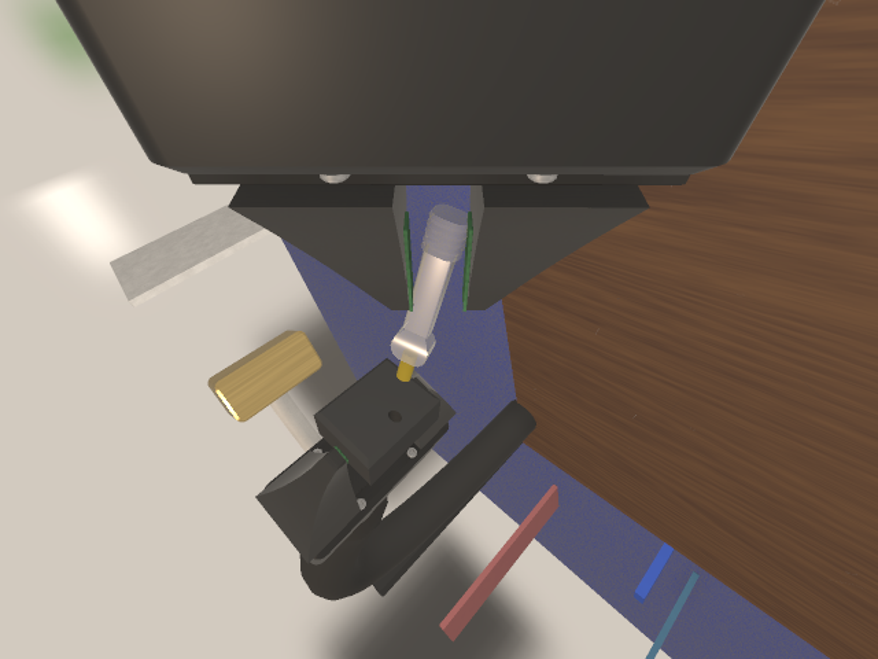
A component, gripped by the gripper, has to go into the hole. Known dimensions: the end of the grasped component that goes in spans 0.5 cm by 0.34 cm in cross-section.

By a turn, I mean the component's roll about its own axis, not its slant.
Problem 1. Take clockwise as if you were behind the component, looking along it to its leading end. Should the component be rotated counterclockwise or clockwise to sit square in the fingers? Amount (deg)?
20° counterclockwise
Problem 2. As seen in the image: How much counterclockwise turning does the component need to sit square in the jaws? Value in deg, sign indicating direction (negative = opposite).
+20
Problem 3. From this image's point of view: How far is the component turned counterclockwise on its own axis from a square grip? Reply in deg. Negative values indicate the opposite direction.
-20
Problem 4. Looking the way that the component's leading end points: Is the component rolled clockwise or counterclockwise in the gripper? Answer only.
clockwise
